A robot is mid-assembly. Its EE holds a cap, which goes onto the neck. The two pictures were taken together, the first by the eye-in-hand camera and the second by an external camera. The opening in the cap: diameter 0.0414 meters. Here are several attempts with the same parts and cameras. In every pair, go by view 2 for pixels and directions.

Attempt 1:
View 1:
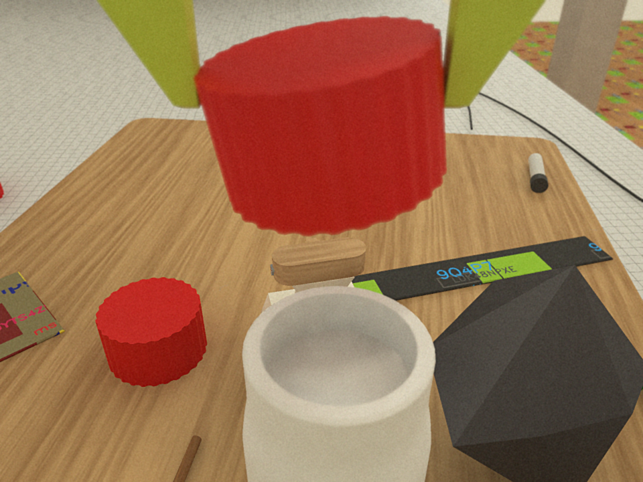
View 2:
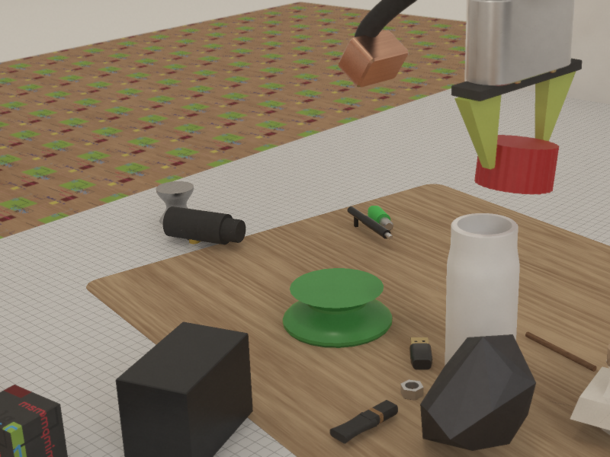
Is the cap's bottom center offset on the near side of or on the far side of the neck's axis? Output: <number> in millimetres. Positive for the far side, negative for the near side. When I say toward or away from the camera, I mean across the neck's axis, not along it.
-11.1
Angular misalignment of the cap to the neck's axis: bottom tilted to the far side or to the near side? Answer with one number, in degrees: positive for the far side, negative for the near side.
-8
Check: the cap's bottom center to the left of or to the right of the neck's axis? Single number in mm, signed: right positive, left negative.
16.2
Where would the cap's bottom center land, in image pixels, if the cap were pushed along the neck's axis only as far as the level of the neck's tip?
[511, 232]
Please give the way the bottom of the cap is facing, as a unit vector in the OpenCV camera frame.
[-0.08, 0.96, 0.26]
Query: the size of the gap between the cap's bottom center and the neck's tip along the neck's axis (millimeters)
30.0 mm

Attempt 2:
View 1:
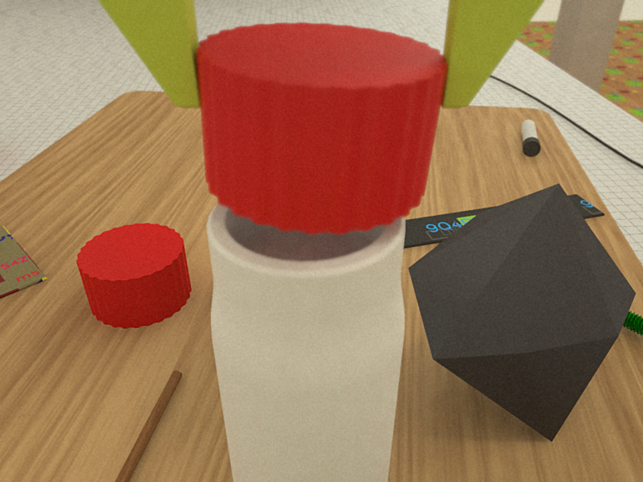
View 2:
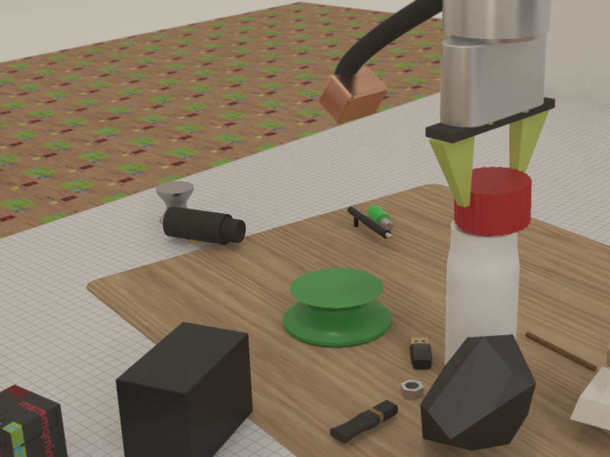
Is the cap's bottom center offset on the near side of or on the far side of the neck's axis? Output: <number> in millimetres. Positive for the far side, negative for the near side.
-5.9
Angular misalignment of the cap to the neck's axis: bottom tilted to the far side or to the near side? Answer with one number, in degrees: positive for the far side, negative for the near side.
3
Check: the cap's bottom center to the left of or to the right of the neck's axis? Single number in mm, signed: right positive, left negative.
4.6
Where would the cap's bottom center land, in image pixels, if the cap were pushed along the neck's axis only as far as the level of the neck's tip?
[492, 228]
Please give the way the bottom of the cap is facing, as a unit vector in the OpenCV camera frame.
[0.07, 0.91, 0.40]
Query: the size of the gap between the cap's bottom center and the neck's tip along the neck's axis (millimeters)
5.3 mm

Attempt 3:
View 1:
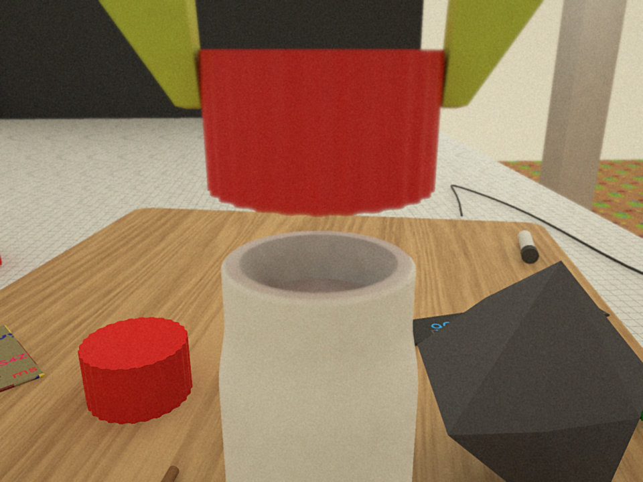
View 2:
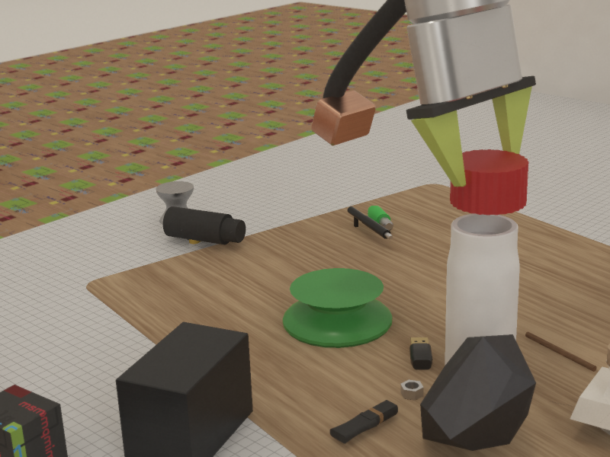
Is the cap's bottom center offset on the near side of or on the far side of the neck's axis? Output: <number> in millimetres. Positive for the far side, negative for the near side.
-2.0
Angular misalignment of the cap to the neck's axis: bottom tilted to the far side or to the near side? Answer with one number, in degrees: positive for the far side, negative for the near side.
0
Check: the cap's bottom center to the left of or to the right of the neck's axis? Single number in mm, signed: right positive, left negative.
1.6
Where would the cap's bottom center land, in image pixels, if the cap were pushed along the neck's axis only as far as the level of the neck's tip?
[487, 225]
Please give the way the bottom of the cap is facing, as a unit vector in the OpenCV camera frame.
[0.03, 0.93, 0.37]
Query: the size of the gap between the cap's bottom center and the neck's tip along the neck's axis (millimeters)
15.8 mm

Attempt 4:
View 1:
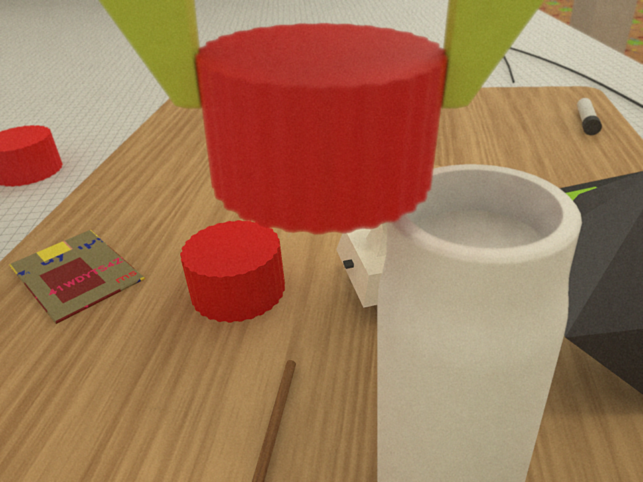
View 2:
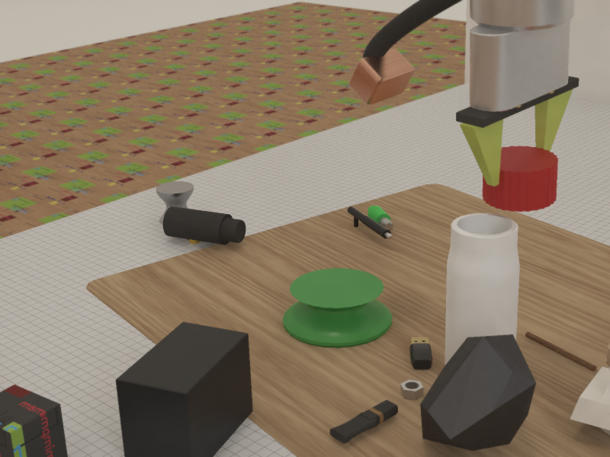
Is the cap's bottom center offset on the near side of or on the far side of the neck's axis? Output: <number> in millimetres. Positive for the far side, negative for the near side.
27.6
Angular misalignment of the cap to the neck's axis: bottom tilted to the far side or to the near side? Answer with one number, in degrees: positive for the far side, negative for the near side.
3
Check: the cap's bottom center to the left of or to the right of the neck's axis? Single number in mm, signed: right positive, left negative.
20.6
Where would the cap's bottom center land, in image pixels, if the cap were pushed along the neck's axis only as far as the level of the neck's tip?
[518, 209]
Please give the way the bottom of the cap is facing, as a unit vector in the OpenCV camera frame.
[0.06, 0.91, 0.42]
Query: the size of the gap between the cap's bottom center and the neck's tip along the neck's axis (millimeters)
8.7 mm

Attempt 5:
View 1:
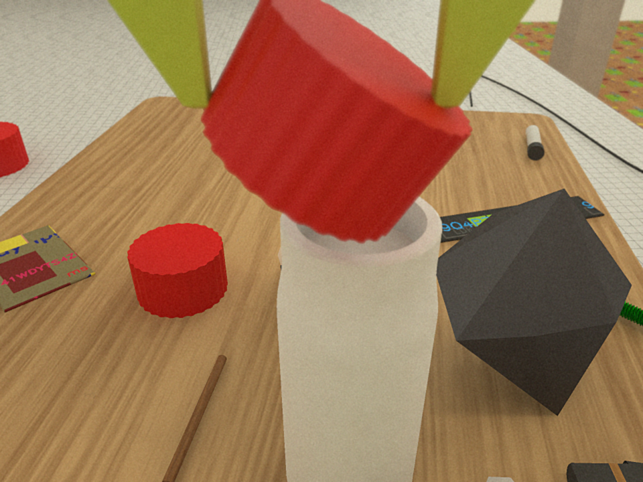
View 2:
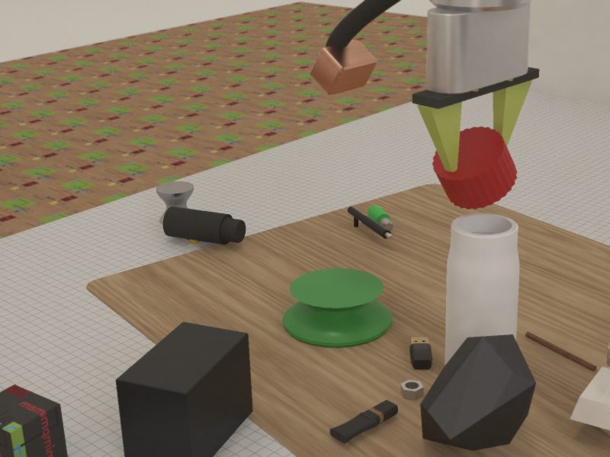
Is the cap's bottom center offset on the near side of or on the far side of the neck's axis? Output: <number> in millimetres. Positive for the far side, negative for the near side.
19.3
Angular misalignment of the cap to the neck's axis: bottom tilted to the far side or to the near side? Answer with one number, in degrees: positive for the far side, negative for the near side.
26
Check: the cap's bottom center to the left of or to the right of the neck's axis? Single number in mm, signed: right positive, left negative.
-2.7
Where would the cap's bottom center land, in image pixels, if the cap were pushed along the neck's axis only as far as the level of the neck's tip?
[480, 213]
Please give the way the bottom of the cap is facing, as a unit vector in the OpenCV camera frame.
[0.43, 0.65, 0.63]
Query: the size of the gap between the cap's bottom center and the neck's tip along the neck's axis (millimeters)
21.0 mm

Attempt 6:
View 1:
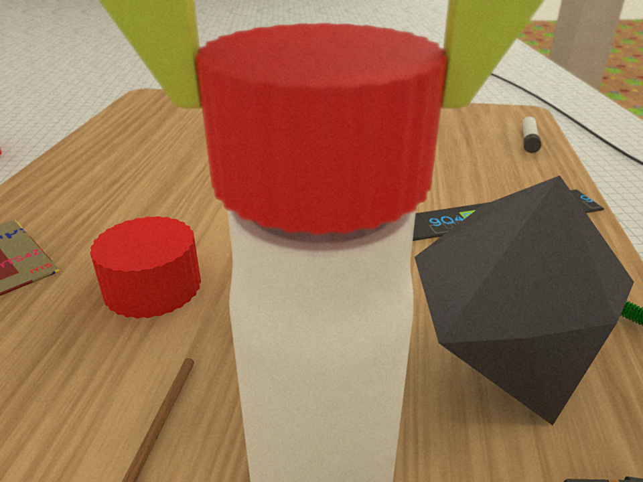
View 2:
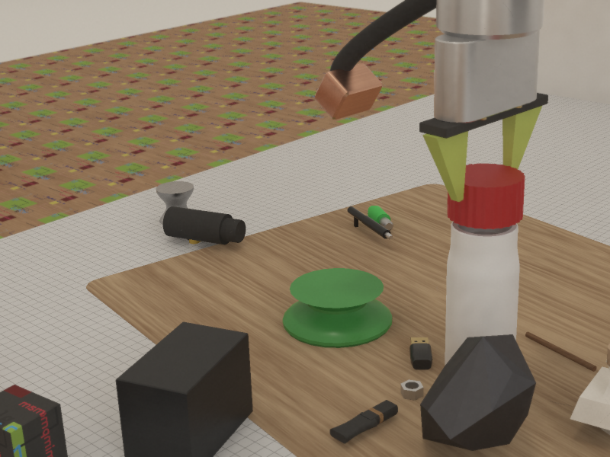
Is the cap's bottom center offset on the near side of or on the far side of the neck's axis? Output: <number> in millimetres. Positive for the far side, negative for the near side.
0.0
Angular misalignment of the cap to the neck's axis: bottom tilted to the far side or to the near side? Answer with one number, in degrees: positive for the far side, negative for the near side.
0
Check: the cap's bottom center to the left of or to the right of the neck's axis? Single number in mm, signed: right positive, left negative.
0.0
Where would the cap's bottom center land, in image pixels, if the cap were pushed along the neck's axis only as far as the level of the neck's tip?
[484, 224]
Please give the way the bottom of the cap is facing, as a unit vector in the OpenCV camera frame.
[0.03, 0.93, 0.37]
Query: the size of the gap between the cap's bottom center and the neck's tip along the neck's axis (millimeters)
6.0 mm
